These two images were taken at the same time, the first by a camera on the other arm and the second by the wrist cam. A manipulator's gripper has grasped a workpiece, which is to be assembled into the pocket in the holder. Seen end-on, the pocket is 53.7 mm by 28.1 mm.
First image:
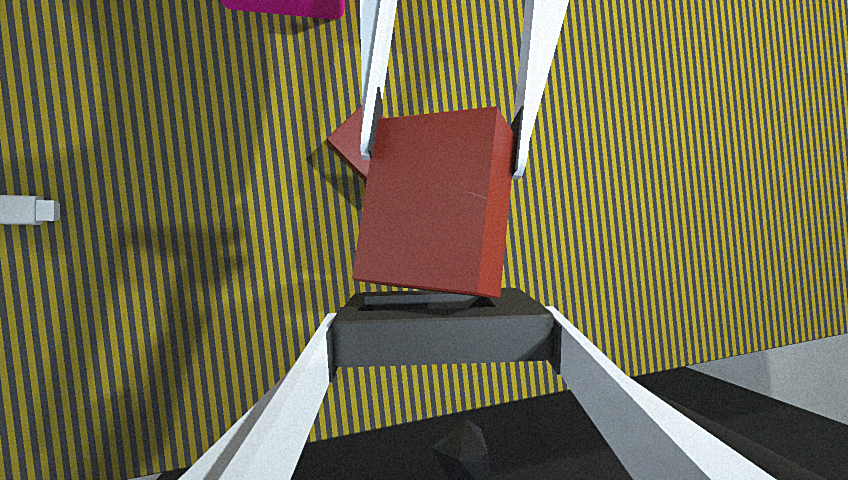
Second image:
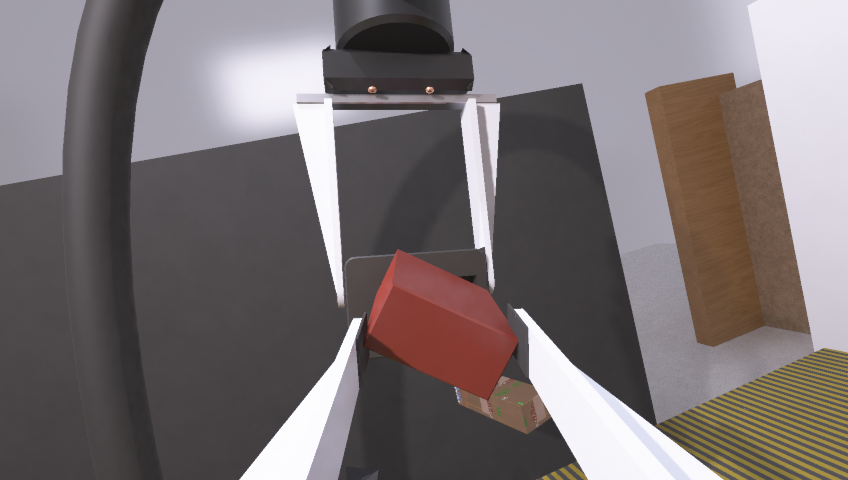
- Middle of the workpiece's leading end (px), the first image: (425, 289)
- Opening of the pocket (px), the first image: (424, 301)
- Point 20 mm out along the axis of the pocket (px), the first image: (423, 253)
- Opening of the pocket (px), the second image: (431, 304)
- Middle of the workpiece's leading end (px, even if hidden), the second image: (431, 291)
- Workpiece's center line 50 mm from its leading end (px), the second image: (438, 325)
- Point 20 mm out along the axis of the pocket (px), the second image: (439, 308)
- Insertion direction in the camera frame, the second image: [-0.18, 0.05, 0.98]
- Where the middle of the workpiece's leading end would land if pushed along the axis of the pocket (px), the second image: (429, 290)
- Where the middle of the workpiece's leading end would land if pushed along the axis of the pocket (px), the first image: (426, 305)

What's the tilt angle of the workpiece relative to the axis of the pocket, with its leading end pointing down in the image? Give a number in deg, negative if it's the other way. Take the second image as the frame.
-12

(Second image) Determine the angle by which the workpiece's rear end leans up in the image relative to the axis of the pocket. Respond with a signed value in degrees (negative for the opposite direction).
-12

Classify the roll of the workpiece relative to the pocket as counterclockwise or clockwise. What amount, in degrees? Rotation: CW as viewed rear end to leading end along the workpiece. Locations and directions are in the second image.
Clockwise, 28°

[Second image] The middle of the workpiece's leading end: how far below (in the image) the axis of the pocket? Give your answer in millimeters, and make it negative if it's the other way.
-8

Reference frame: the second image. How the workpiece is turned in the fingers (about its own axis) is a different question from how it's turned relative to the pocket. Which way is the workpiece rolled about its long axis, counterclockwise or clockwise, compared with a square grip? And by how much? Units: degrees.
Clockwise, 28°

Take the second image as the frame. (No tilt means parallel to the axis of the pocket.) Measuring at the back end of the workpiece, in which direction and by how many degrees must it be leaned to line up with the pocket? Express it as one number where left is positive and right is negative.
-8°

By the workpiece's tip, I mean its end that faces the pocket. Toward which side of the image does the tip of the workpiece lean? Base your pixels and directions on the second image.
Right

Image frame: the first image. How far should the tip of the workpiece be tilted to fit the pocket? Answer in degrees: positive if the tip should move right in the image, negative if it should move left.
+9°

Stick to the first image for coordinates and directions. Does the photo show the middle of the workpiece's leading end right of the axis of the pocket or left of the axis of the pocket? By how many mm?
0 mm

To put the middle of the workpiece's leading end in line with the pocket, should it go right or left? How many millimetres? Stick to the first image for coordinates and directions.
0 mm

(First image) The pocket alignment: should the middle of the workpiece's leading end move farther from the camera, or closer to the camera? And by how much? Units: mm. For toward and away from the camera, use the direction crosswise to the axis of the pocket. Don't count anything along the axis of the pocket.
Farther, 8 mm

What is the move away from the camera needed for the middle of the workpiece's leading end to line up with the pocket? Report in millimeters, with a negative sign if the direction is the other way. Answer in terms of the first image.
8
